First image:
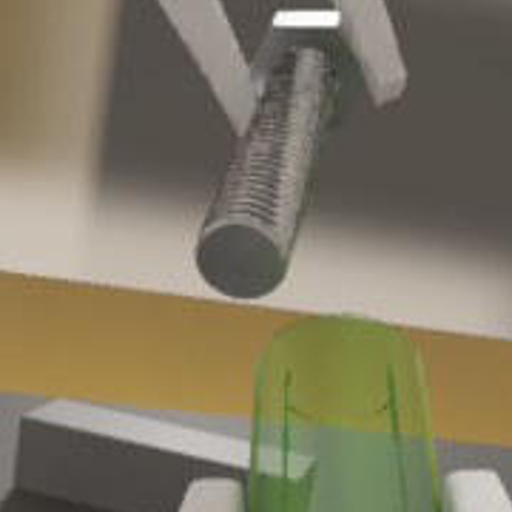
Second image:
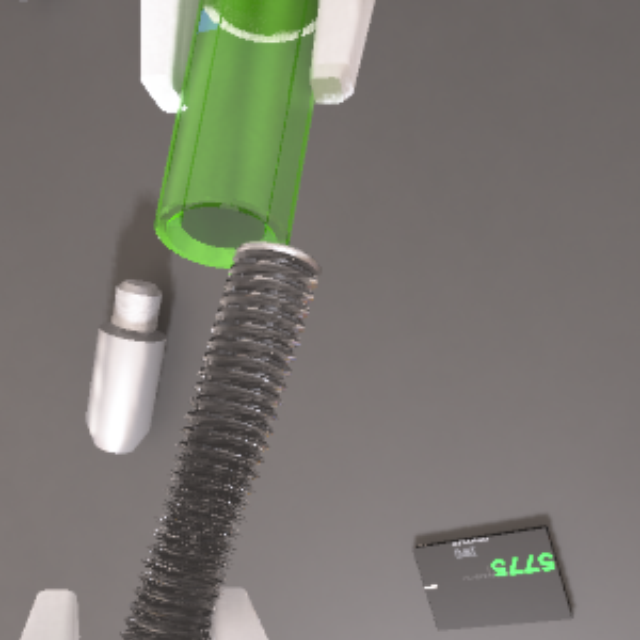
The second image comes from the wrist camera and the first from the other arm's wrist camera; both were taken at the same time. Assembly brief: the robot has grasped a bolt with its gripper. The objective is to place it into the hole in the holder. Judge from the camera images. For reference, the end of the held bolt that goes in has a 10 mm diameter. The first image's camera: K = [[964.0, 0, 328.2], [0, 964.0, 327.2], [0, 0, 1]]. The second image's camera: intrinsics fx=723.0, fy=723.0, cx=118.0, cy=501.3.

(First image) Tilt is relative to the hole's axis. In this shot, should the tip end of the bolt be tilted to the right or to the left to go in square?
It should be tilted to the right.
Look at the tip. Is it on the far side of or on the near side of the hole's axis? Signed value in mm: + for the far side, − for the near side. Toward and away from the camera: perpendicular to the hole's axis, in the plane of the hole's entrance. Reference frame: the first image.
-8.6
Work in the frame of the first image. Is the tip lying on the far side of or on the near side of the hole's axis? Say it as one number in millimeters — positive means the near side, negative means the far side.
8.6
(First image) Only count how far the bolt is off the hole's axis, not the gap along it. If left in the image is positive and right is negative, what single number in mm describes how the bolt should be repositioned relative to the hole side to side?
-10.3 mm
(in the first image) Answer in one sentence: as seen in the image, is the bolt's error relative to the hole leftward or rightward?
Its error is leftward.
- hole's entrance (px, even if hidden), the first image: (338, 375)
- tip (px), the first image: (240, 262)
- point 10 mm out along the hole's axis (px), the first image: (336, 313)
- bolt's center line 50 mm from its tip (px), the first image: (305, 79)
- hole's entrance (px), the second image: (220, 238)
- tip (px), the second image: (278, 259)
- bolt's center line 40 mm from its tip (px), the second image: (173, 609)
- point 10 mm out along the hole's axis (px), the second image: (206, 312)
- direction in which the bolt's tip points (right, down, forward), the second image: [0.29, -0.96, -0.01]
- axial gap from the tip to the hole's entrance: 7.5 mm
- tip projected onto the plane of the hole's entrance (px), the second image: (289, 196)
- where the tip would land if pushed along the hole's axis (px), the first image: (236, 308)
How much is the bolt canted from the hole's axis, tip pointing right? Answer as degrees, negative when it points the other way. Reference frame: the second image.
6.2
